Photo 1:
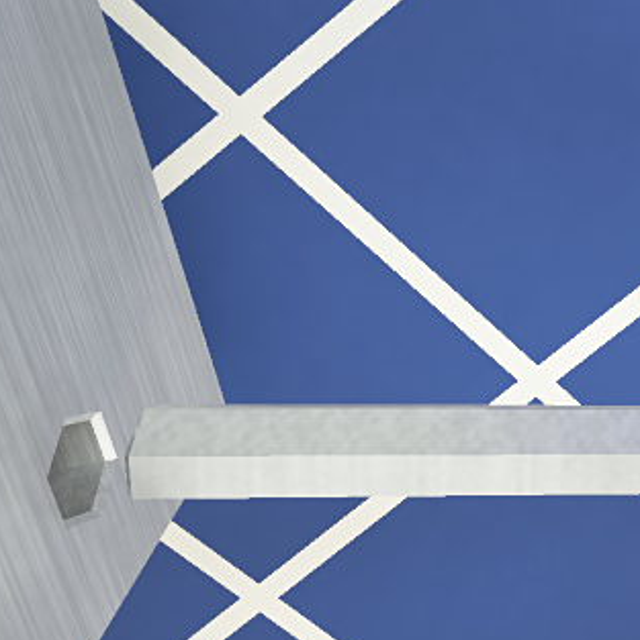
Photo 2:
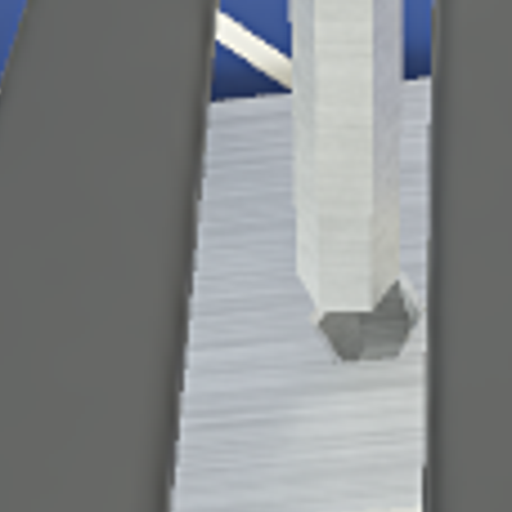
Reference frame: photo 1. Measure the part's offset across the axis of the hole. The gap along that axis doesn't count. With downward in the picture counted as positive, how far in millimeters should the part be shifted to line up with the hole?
+0.7 mm

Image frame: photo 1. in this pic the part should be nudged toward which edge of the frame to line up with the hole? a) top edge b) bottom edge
b

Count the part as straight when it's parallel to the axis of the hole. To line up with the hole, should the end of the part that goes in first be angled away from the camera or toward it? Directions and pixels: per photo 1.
away

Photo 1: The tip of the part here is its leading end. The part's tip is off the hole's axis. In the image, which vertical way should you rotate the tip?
Down

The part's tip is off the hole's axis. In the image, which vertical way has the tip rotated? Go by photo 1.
Up
